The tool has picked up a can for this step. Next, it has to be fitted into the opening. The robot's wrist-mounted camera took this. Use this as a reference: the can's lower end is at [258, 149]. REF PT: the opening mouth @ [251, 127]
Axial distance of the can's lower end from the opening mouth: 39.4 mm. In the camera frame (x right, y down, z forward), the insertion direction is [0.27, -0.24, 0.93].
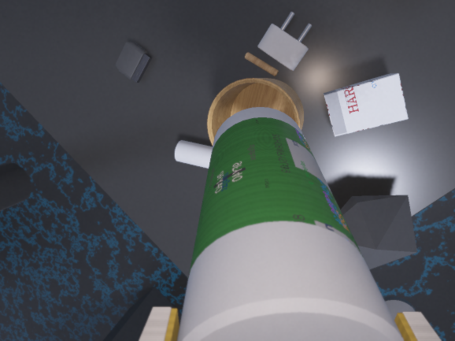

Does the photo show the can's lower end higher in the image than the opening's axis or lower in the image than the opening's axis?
Lower

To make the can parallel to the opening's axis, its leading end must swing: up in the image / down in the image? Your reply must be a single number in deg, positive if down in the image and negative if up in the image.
13

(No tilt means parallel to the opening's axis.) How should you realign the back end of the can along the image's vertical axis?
Tilt it up

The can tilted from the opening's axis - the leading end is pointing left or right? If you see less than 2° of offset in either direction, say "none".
Left

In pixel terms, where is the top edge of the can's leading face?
[260, 109]

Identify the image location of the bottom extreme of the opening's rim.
[250, 168]

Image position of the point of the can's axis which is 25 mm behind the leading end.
[260, 168]

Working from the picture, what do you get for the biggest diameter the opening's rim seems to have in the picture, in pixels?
87 px

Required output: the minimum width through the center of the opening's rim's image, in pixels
83 px

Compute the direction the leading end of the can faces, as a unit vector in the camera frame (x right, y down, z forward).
[0.01, -0.46, 0.89]

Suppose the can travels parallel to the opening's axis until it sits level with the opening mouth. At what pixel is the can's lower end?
[267, 138]
